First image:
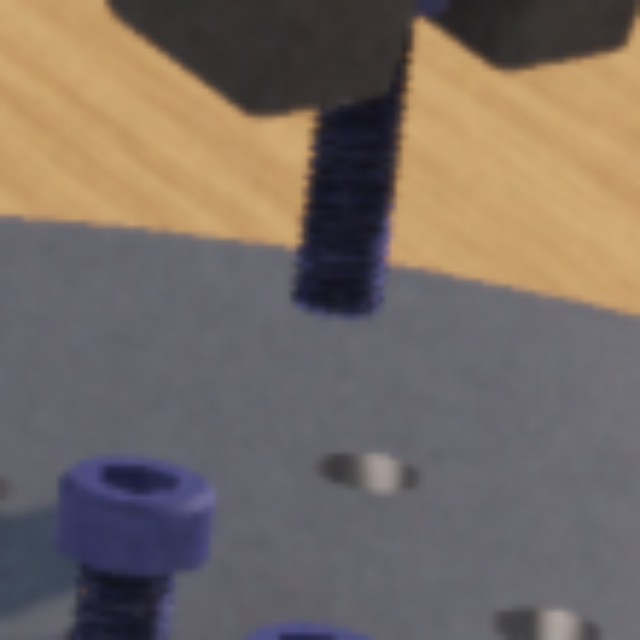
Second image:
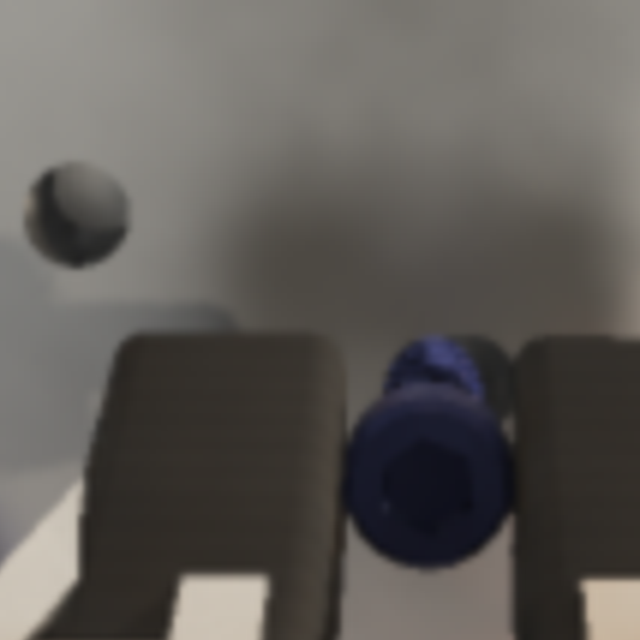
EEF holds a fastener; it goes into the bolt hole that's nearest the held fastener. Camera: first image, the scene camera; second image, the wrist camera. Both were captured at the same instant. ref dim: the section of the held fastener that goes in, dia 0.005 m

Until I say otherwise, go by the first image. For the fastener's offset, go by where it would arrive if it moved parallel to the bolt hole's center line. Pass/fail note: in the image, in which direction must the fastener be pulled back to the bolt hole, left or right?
Right
